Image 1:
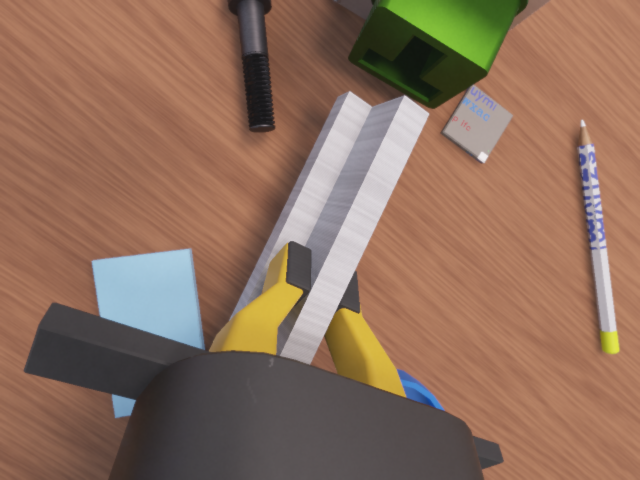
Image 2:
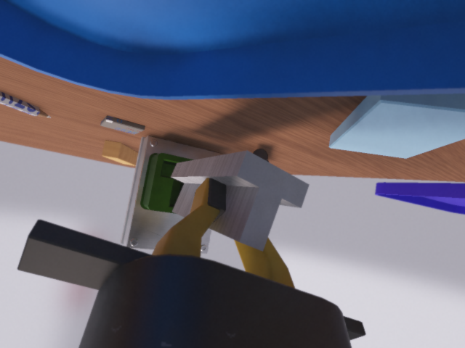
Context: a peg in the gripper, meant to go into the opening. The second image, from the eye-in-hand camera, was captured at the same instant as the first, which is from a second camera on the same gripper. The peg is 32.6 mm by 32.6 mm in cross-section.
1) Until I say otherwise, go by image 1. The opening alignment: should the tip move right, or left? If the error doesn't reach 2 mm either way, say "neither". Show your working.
Tip at [391, 112], opening at [410, 65]
Gap along the axis ≈ 21.6 mm
Pushed straight in, it lands at [415, 60]
Its miss has a component of 3.0 px right
Scale that way ≈ 2.64 px/mm
Offset = 3.0 / 2.64 = 1.1 mm
=> neither

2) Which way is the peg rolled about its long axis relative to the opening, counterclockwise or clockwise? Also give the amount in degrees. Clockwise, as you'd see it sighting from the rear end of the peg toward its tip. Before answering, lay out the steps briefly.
Across its tip, its midline runs from [356, 87] to [422, 135]
Matched to the opening, that would run from [352, 90] to [427, 133]
So it's rolled about 13° clockwise
=> clockwise, 13°

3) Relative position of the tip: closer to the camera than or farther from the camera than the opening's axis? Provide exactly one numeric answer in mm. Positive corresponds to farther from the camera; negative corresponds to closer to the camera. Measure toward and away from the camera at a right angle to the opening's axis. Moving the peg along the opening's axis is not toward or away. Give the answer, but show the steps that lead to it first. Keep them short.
Image 1: tip at [391, 112], opening at [410, 65]
Image 2: tip at [188, 193], opening at [181, 185]
Let g be the gap along the axis, d the offset away from image 1's camera, and s the offset to the right in image 1
s ≈ 1.1 mm
In image 1 it looks 16.7 mm out along the axis: 0.88 g + 0.48 d = 16.7
In image 2 it looks 5.0 mm across the axis (down is positive): -0.99 d + 0.11 s = 5.0
Solving: g = 21.7 mm, d = -4.9 mm
=> -4.9

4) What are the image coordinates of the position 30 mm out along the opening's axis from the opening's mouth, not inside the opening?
[376, 135]

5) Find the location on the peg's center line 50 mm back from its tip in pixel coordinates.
[332, 233]

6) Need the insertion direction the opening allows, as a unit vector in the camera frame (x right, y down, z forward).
[0.43, -0.90, 0.03]

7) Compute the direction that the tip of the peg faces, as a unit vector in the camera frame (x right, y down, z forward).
[0.43, -0.90, 0.03]

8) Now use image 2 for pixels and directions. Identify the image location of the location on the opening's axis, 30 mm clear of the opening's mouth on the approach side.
[193, 186]

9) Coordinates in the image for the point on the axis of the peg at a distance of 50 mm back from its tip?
[214, 197]

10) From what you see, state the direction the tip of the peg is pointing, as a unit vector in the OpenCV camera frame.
[-0.43, 0.01, 0.90]

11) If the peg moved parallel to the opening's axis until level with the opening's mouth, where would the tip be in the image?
[180, 191]
